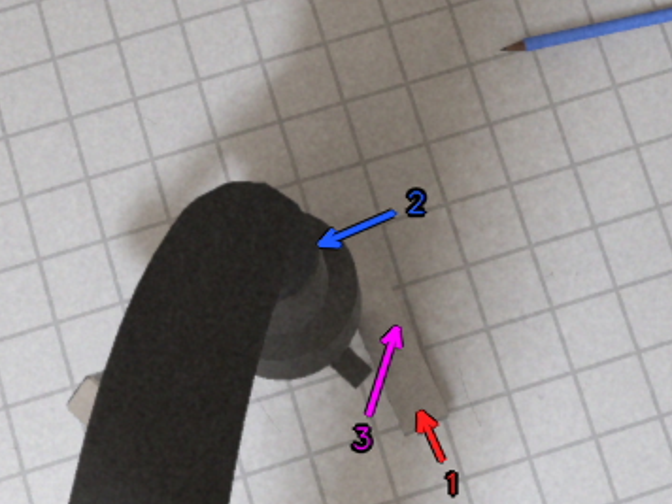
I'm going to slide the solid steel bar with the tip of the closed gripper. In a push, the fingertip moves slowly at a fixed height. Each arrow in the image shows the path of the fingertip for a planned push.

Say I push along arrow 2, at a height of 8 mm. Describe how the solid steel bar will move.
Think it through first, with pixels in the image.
The push goes from (392, 213) to (321, 243).
In the image, it goes mostly left.
The center of mass is at (380, 322).
The push's line passes above the center of mass.
Pushing left, above the center of mass, turns it counterclockwise.
Answer: It slides, and turns counterclockwise by about 25° (seen from above).
